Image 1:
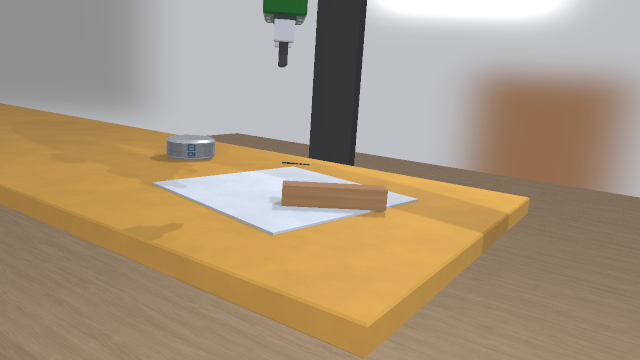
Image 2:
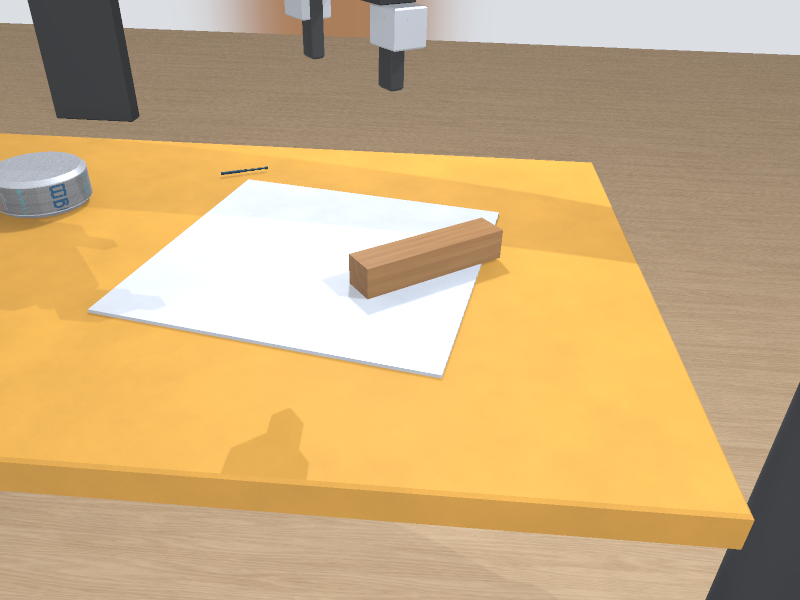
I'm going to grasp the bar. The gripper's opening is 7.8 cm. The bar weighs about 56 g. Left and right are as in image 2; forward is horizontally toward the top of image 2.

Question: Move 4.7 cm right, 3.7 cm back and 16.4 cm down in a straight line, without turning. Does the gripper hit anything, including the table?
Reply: Yes
